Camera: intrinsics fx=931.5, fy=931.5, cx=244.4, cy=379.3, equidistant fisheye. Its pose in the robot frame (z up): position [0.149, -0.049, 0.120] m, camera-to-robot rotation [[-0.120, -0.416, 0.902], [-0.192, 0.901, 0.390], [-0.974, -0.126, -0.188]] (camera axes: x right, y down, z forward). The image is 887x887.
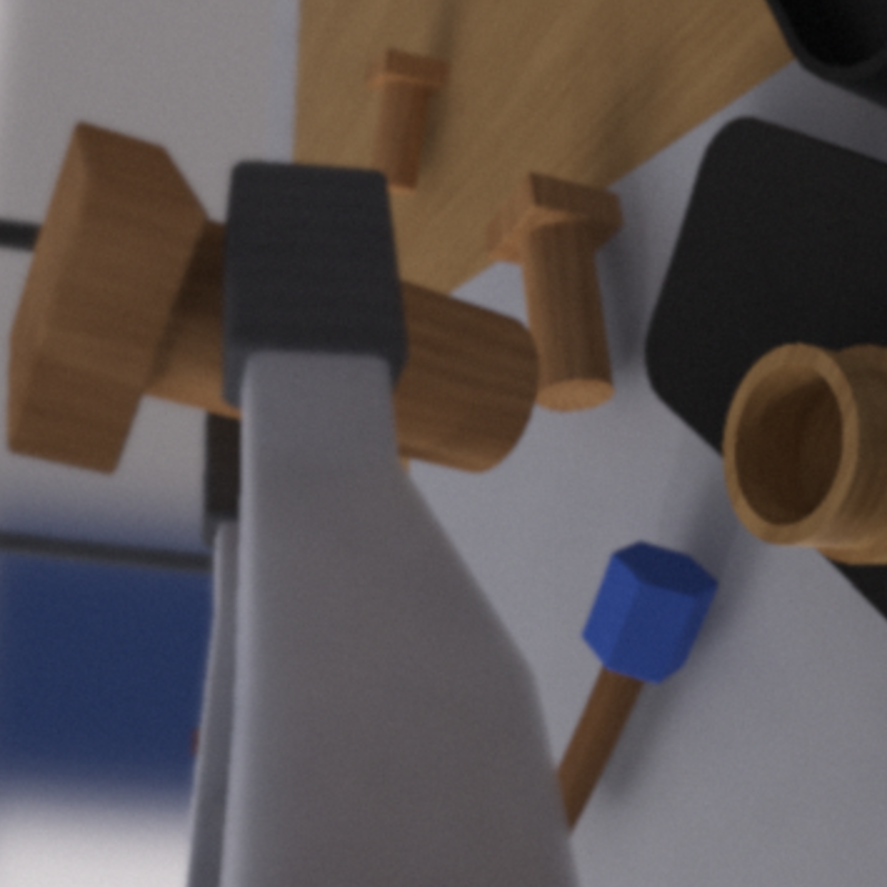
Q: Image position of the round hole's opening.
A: [786, 444]
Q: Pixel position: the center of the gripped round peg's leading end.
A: [487, 393]
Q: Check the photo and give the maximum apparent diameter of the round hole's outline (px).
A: 163 px
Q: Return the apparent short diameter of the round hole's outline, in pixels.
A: 108 px
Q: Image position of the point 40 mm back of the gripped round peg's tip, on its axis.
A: [141, 297]
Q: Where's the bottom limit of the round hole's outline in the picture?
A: [773, 524]
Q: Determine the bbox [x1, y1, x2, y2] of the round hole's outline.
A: [734, 363, 843, 525]
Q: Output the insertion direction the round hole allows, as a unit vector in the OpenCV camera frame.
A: [0.97, 0.13, 0.19]
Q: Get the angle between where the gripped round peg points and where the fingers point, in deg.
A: 91.2°
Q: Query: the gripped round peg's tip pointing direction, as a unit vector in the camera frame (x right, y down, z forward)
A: [0.91, 0.23, 0.34]
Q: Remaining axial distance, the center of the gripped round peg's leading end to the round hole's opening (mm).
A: 46 mm
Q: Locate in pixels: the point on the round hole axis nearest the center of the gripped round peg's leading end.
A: [489, 404]
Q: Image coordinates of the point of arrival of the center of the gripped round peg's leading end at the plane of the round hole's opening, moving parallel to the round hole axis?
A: [783, 435]
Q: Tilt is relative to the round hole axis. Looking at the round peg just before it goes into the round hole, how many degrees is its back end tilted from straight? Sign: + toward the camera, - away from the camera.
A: +8.9°
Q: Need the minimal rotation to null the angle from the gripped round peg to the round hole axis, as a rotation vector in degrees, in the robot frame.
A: [-10, 6, 0]
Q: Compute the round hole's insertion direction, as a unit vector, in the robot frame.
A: [0.00, 0.00, -1.00]
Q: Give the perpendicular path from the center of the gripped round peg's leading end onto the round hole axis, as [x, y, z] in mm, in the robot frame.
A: [-1.2, 0.7, 0.0]
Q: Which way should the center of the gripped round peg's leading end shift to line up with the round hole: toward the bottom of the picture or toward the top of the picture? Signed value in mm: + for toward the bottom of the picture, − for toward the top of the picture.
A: 1
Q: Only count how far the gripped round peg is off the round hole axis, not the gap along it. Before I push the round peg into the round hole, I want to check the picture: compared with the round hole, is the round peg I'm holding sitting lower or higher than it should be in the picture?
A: higher
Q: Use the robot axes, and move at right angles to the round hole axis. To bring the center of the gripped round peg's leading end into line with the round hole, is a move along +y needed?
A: Yes
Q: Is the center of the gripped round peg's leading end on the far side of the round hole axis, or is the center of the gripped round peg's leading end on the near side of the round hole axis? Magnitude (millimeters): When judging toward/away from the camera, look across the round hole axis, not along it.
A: Far side, 1 mm
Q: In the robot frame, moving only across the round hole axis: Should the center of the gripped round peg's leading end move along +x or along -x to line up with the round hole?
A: -x
